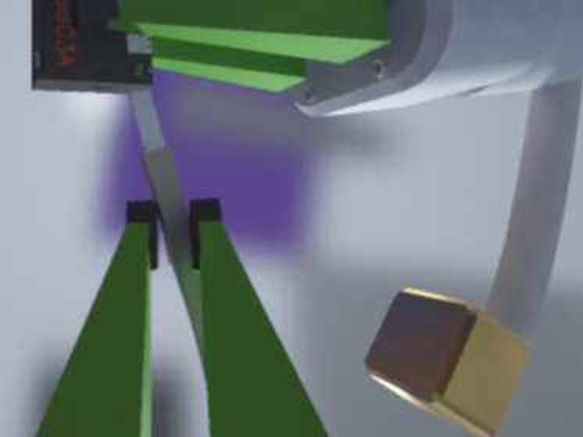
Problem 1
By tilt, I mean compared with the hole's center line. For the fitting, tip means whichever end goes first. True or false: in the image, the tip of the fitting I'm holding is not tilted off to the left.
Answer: False

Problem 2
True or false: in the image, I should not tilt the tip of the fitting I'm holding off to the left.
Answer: True

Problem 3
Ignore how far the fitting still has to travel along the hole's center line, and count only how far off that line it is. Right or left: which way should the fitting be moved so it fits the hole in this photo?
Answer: left

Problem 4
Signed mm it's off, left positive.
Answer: -10.2 mm

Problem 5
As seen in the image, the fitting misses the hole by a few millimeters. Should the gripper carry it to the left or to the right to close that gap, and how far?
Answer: To the left, 10.2 mm

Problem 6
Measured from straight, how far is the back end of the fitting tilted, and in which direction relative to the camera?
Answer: 3.3°, away from the camera

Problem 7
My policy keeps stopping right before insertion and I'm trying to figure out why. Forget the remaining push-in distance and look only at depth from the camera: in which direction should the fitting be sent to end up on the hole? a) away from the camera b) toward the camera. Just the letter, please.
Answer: a
